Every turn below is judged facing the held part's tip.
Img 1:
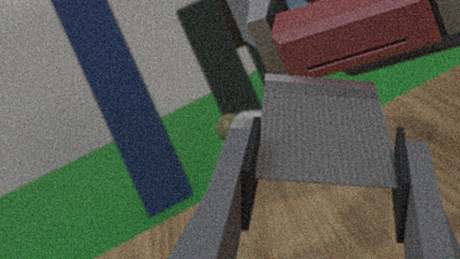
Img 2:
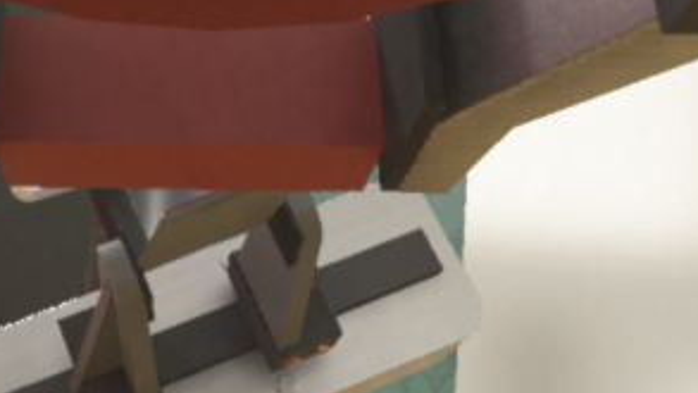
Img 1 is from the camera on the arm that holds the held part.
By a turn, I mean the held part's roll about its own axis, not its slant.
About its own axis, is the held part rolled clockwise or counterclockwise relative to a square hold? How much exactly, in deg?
Counterclockwise, 2.5°
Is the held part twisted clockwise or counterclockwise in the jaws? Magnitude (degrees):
Counterclockwise, 2.5°
